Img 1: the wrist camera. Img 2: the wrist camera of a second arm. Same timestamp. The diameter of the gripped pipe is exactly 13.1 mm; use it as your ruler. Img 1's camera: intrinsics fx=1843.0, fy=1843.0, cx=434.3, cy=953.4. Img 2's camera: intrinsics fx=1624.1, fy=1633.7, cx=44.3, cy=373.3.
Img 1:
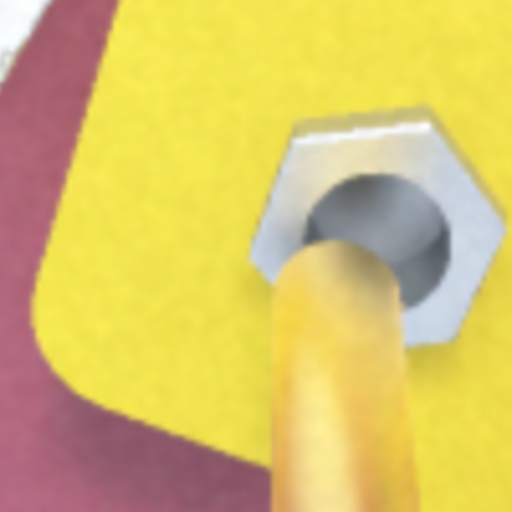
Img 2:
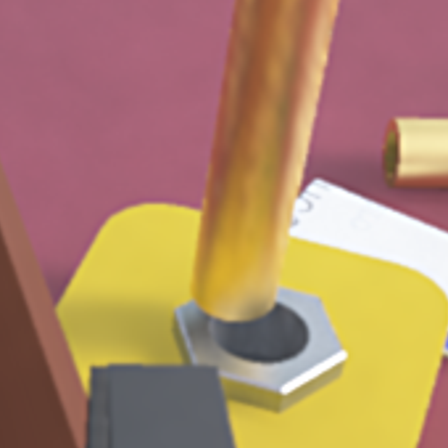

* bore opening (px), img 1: x=377, y=246
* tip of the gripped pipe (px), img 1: x=336, y=302
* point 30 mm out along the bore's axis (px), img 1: x=371, y=401
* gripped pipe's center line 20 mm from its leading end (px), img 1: x=341, y=405
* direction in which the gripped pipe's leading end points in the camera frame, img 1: [-0.06, -0.73, 0.68]
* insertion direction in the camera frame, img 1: [0.00, -0.73, 0.68]
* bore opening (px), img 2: x=259, y=330
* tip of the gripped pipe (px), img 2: x=232, y=291
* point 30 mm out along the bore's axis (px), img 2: x=288, y=165
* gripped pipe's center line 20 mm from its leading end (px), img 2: x=251, y=187
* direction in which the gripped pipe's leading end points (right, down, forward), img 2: [-0.05, 0.70, 0.72]
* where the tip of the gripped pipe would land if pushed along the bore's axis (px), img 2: x=229, y=311
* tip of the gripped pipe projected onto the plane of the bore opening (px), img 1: x=337, y=283

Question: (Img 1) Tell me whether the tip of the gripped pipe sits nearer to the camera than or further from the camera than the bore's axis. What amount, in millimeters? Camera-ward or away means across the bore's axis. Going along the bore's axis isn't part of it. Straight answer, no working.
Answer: 4 mm further

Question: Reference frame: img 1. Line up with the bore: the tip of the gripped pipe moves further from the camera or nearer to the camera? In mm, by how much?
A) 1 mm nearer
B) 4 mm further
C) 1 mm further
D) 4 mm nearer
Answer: D
